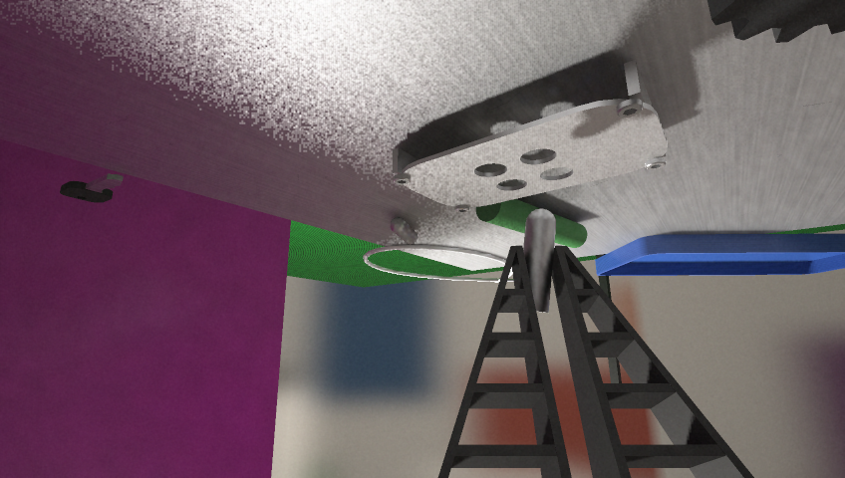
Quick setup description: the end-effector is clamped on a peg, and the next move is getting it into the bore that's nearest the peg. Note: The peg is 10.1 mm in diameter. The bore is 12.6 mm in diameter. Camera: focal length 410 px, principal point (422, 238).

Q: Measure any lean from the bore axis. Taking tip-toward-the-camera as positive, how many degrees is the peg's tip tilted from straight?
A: 3 degrees
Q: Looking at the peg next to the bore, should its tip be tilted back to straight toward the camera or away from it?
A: Its tip should be tilted back away from the camera.
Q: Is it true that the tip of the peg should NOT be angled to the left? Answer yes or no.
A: no
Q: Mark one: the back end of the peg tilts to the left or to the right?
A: left
